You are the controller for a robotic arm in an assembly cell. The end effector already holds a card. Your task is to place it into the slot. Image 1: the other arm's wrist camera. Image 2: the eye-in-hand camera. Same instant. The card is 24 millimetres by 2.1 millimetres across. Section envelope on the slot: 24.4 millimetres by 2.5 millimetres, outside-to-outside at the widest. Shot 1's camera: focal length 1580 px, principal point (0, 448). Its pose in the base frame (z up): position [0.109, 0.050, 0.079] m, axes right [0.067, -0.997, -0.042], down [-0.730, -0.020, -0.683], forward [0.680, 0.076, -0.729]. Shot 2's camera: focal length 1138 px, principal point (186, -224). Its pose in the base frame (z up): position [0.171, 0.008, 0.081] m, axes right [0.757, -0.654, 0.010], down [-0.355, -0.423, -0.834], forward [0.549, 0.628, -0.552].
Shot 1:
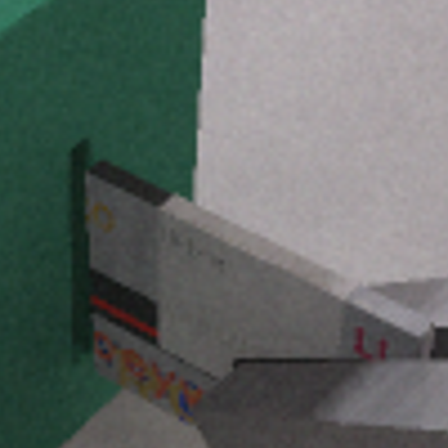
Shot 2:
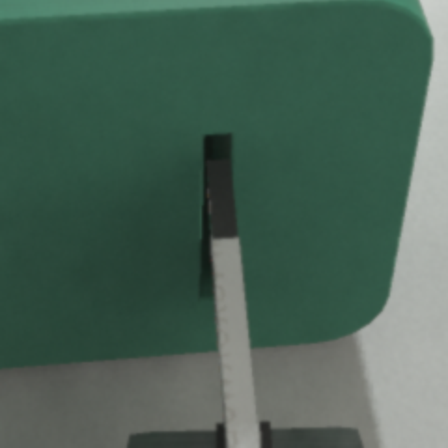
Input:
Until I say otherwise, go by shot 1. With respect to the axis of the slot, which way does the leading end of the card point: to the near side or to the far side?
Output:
Far side

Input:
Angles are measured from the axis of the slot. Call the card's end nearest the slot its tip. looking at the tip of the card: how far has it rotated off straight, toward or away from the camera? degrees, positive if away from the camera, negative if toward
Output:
+2°

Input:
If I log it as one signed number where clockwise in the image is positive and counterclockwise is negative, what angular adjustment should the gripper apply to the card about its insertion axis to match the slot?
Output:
3°

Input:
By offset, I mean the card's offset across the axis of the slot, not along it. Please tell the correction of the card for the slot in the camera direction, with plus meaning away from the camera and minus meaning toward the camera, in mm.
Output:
-1.3 mm

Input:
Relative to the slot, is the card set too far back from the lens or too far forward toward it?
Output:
Too far back from the lens, 1.3 mm.

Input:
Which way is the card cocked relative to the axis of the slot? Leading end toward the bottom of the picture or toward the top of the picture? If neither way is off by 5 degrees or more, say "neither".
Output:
neither

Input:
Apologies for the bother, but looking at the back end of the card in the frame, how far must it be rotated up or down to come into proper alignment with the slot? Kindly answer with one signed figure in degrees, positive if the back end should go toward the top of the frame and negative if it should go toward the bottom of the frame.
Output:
+2°

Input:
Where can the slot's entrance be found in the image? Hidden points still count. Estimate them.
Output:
(80, 257)

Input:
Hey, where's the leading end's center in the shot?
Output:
(96, 270)

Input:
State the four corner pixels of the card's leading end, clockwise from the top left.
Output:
(83, 171), (99, 157), (108, 357), (93, 370)

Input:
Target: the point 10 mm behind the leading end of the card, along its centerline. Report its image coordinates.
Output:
(187, 318)

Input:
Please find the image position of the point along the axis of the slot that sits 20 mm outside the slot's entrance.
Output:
(273, 351)

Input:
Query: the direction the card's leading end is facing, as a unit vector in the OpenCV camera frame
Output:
[-0.75, -0.46, 0.48]

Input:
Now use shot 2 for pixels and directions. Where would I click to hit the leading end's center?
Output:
(222, 242)

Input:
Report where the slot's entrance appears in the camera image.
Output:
(215, 222)

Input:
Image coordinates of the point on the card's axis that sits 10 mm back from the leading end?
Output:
(231, 348)

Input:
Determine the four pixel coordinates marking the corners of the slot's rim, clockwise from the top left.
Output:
(204, 136), (233, 134), (225, 298), (199, 300)

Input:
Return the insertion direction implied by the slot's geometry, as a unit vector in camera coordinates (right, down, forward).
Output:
[-0.09, -0.55, 0.83]

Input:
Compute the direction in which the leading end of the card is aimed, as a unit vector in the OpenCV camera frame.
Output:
[-0.05, -0.55, 0.83]

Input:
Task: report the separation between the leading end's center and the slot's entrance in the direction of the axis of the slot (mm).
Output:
1.3

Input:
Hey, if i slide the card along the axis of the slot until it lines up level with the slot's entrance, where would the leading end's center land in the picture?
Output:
(221, 229)

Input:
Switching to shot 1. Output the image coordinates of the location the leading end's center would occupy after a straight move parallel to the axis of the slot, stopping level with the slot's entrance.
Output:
(84, 265)
